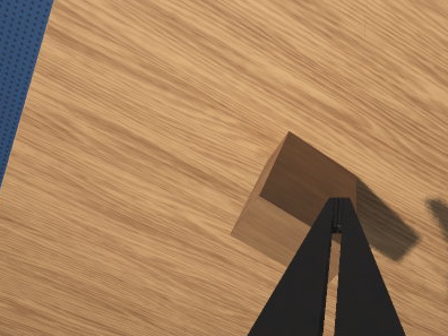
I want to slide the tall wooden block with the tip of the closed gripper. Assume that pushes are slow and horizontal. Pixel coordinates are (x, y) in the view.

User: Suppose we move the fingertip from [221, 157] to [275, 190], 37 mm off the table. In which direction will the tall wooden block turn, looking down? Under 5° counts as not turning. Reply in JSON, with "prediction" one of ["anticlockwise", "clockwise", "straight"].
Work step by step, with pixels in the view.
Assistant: In the view, it goes mostly right.
The center of mass is at [304, 199]. Projected to the push's height, it's at [306, 193].
The push's line passes below the center of mass.
Pushing right, below the center of mass, turns it counterclockwise.
Answer: {"prediction": "anticlockwise"}
